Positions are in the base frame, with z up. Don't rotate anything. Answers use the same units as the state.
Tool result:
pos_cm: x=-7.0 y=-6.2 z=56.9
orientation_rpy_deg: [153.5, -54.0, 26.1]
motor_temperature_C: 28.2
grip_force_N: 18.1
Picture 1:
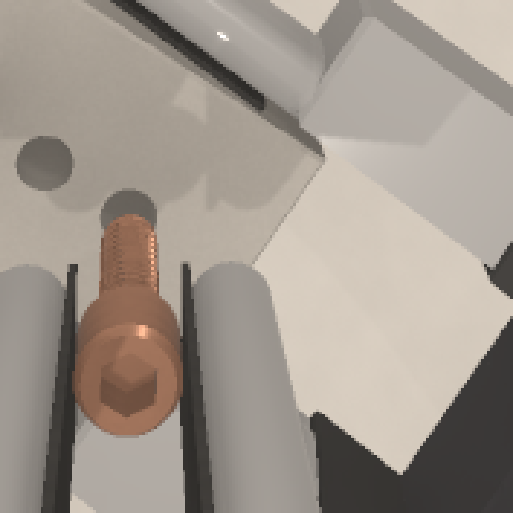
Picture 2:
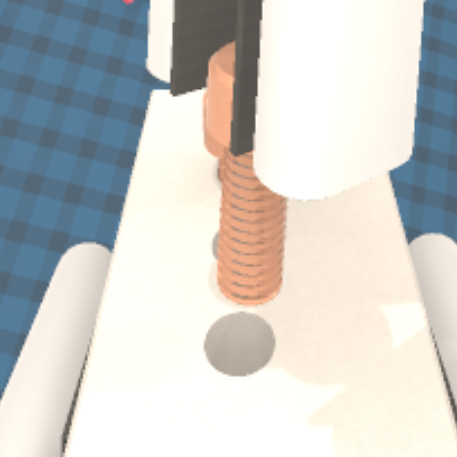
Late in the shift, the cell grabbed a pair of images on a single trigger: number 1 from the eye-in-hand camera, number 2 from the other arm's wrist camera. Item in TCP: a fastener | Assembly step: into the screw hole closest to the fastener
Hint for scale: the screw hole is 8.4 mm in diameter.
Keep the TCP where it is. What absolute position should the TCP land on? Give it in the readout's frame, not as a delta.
x=-7.0 y=-6.2 z=56.9
